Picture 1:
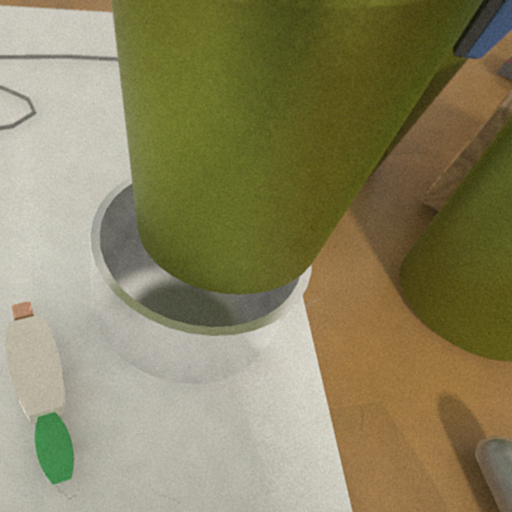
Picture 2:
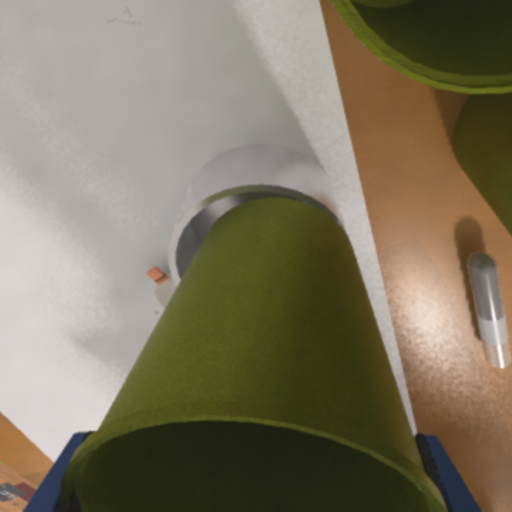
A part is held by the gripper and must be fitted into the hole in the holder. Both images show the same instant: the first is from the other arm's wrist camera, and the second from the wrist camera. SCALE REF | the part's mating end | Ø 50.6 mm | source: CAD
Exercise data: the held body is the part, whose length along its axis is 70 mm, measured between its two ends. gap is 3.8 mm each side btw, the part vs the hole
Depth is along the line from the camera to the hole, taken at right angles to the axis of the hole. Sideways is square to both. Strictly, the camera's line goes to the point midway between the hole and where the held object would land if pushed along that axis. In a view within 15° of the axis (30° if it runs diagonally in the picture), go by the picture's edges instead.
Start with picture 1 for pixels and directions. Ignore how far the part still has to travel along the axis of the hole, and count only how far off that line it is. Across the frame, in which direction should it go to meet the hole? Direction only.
left
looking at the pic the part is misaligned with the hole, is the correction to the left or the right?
to the left
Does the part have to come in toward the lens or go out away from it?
in
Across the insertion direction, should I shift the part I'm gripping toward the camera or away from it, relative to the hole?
I should shift it toward the camera.
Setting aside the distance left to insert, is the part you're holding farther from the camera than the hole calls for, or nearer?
Farther
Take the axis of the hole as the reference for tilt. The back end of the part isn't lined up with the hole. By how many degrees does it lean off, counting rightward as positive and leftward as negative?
-5°
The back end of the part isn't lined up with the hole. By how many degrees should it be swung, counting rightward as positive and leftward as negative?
+5°
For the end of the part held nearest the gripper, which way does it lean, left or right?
left
